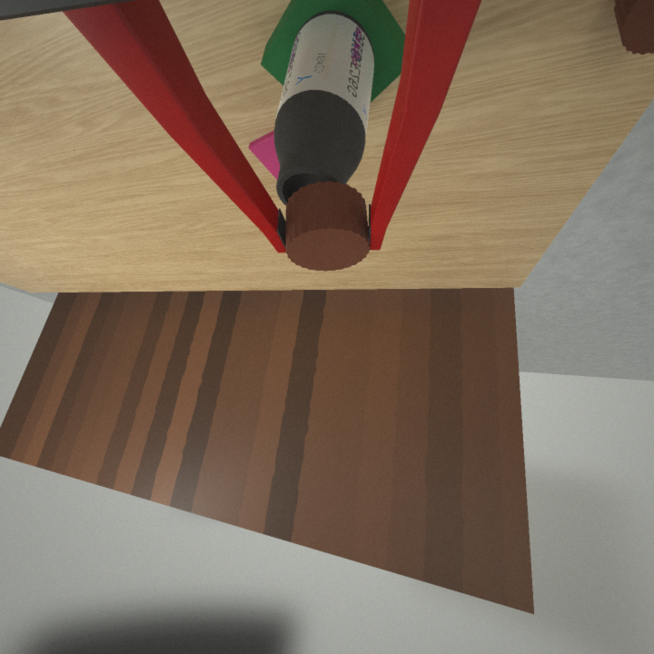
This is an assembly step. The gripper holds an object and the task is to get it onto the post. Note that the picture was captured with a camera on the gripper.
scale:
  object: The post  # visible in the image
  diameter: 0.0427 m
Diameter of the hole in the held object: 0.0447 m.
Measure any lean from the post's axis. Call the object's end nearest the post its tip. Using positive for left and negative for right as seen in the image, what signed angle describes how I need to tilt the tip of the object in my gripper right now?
-10°
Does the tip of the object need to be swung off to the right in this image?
Yes.
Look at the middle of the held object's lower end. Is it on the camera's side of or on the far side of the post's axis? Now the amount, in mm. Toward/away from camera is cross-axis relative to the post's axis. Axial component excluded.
4.0 mm to the camera's side
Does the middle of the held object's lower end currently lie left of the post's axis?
No
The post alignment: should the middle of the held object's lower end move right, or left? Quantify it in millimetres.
11.0 mm left
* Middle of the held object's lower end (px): (326, 210)
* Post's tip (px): (310, 196)
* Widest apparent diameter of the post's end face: 67 px
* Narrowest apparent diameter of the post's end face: 46 px
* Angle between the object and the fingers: 89 degrees
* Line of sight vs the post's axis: 50 degrees
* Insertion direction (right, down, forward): [0.13, -0.95, 0.29]
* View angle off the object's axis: 53 degrees
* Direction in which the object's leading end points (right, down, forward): [-0.04, -0.97, 0.26]
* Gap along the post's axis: 11.5 mm
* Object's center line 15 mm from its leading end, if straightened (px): (322, 232)
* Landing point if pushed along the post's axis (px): (328, 195)
